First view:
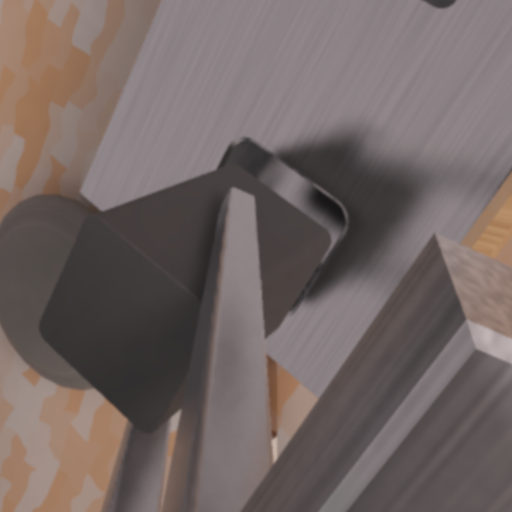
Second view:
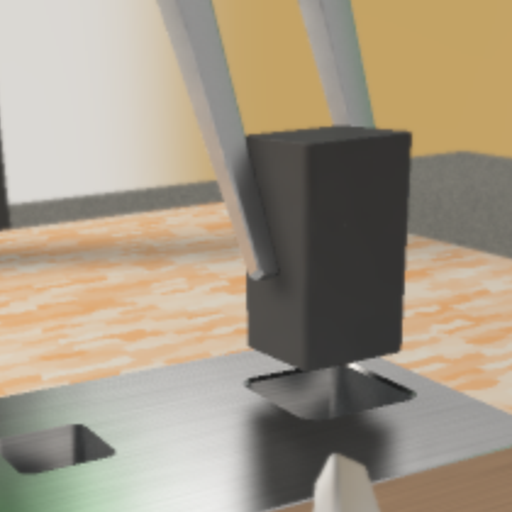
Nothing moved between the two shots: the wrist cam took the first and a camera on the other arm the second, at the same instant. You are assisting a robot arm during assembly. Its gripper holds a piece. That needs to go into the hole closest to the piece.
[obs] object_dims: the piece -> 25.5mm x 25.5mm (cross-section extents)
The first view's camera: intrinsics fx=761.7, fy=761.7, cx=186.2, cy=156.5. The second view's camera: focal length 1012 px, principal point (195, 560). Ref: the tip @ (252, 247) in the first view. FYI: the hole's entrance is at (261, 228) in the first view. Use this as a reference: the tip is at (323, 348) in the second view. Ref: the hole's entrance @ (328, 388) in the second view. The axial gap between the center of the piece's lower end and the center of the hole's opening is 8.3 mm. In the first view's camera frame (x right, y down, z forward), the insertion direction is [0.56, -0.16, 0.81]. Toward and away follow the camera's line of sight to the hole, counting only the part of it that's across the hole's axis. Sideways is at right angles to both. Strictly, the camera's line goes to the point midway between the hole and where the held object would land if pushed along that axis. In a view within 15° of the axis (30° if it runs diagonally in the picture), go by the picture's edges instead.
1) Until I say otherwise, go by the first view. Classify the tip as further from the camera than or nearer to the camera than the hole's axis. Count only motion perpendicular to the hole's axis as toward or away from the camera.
Nearer

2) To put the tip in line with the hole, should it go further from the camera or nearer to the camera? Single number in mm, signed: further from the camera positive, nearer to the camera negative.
1

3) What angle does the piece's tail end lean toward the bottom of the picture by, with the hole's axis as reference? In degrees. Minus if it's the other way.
1

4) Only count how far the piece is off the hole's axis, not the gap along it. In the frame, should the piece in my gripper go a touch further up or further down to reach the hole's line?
up

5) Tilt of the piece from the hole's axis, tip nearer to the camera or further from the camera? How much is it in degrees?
2° further
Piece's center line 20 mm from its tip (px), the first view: (200, 278)
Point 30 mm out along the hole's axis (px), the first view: (179, 268)
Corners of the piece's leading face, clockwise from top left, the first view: (230, 158), (337, 236), (274, 335), (178, 257)
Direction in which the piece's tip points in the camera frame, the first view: [0.53, -0.17, 0.83]
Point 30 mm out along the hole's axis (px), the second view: (334, 249)
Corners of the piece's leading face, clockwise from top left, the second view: (243, 345), (336, 326), (406, 351), (307, 373)
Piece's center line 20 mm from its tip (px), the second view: (324, 254)
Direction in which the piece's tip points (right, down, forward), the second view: [0.05, 0.88, 0.47]
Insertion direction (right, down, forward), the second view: [0.02, 0.87, 0.49]
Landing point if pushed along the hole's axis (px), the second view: (321, 384)
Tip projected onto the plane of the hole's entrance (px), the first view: (272, 237)
